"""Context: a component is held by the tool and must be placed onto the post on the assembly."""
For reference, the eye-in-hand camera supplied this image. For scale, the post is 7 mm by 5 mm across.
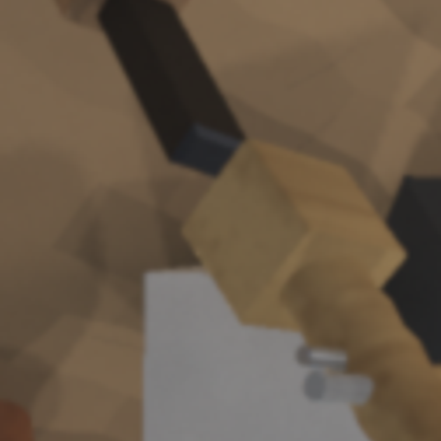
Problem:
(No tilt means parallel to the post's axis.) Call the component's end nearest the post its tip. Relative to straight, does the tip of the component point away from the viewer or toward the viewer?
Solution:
toward
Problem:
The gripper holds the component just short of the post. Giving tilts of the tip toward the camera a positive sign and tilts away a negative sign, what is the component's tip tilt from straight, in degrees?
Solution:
+7°
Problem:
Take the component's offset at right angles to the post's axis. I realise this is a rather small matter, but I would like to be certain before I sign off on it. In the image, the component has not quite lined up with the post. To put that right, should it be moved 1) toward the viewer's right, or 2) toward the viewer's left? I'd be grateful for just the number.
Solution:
2
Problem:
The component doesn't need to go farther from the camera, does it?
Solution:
Yes, it does.
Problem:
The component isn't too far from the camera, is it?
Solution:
No, it isn't.
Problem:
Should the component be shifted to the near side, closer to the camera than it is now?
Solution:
No
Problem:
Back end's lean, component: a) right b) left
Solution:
a
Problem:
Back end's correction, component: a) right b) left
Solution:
b
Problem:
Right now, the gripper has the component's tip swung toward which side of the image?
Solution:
Left
